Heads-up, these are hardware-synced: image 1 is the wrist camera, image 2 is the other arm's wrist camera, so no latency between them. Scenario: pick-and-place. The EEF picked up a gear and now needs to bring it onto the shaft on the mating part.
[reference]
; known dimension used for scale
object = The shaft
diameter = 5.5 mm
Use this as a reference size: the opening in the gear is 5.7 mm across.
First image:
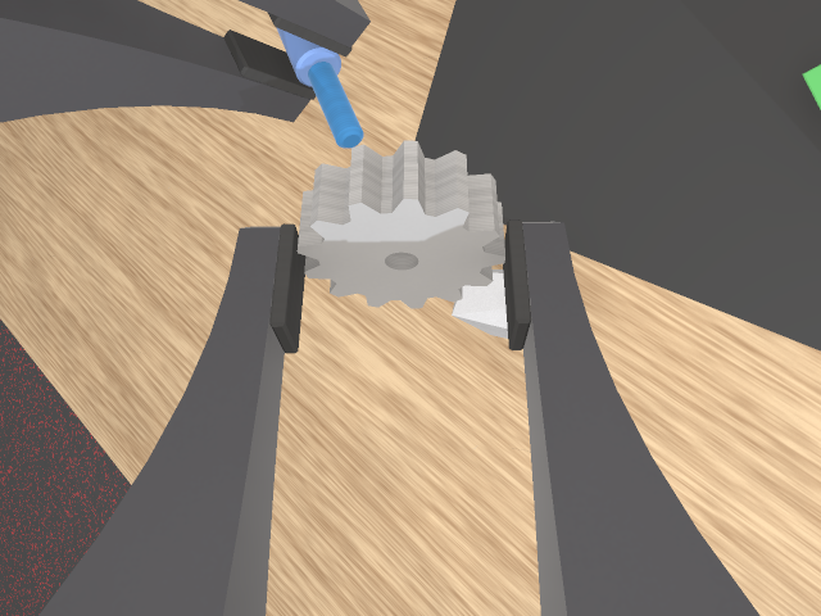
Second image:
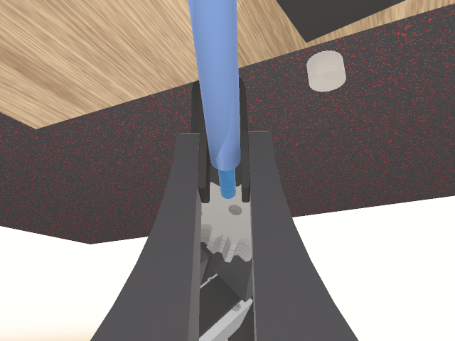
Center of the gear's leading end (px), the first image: (402, 207)
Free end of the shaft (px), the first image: (351, 141)
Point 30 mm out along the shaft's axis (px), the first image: (408, 268)
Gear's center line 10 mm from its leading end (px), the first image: (401, 256)
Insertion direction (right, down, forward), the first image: [-0.36, -0.81, 0.46]
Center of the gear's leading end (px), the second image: (235, 209)
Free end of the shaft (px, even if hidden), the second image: (228, 193)
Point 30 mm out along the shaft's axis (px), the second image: (231, 230)
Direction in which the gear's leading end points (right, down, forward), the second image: [0.23, -0.75, -0.62]
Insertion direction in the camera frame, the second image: [-0.03, -0.58, -0.81]
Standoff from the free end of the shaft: 1.74 cm
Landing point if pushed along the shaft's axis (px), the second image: (234, 186)
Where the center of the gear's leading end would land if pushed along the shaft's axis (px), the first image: (370, 138)
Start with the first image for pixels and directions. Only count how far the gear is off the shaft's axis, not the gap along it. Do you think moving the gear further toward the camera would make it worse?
No
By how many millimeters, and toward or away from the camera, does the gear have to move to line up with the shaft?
1.4 mm toward the camera.
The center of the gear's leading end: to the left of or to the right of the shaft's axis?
Right
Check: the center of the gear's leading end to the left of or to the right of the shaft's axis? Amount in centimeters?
Right, 0.34 cm
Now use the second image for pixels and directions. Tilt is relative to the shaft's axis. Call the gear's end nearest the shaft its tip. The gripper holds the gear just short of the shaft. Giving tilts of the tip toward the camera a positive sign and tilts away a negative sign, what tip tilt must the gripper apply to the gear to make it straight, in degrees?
+14°
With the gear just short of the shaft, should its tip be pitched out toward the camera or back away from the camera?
Out toward the camera
